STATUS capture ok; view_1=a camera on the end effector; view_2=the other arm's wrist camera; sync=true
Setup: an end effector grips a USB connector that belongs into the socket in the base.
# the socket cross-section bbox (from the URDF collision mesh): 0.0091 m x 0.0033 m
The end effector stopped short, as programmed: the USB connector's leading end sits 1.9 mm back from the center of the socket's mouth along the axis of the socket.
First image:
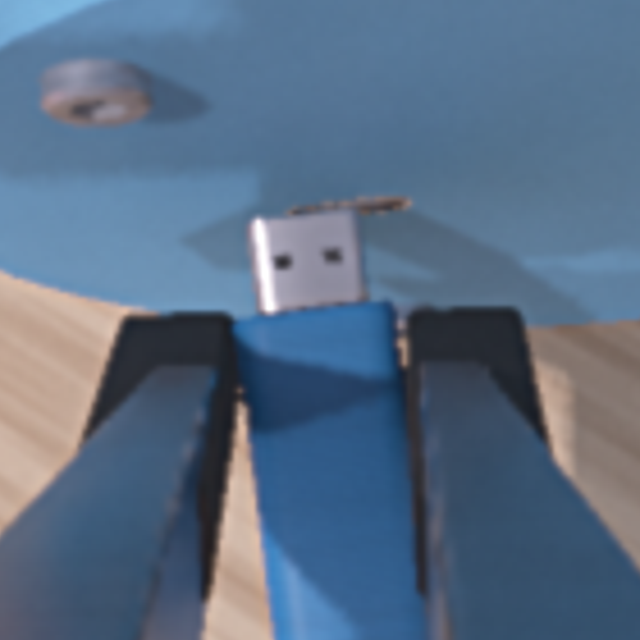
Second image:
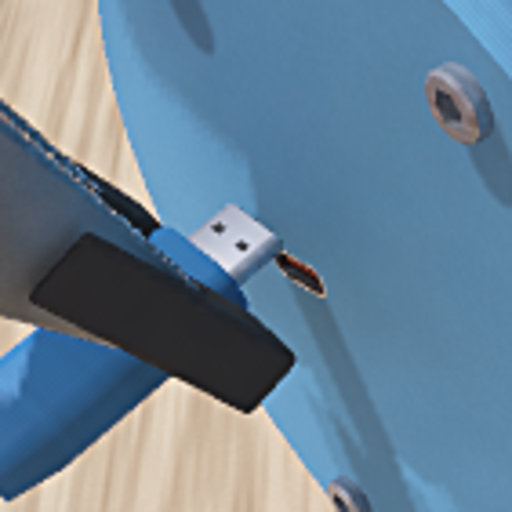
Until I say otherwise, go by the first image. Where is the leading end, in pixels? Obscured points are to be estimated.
[302, 214]
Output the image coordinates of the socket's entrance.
[348, 208]
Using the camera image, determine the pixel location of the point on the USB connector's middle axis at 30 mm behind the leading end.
[352, 618]
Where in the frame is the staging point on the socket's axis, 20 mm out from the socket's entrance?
[362, 467]
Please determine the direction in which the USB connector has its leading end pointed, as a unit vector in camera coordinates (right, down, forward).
[-0.12, -0.99, -0.05]
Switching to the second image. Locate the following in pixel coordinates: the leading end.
[258, 224]
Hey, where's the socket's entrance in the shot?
[298, 271]
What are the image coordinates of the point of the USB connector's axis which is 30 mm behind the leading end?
[35, 411]
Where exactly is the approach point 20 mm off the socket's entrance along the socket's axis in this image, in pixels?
[137, 359]
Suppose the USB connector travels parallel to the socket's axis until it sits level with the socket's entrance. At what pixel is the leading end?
[272, 217]
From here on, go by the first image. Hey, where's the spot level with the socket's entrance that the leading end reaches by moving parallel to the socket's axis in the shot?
[300, 189]
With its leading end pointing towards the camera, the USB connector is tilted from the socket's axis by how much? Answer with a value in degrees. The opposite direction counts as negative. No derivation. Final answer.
13
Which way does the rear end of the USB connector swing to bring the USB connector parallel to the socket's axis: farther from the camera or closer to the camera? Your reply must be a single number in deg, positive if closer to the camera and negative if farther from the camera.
13
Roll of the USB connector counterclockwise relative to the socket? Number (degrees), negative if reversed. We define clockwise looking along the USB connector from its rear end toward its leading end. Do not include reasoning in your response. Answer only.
-16
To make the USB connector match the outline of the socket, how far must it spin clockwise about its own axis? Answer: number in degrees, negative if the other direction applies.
-16
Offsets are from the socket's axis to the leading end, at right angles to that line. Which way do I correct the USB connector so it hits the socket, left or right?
right
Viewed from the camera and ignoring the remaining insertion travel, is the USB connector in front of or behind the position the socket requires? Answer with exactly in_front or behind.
in_front
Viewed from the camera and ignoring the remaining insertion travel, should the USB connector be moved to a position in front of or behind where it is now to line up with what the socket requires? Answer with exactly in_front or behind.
behind
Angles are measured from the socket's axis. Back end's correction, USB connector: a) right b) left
b
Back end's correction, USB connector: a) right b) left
b
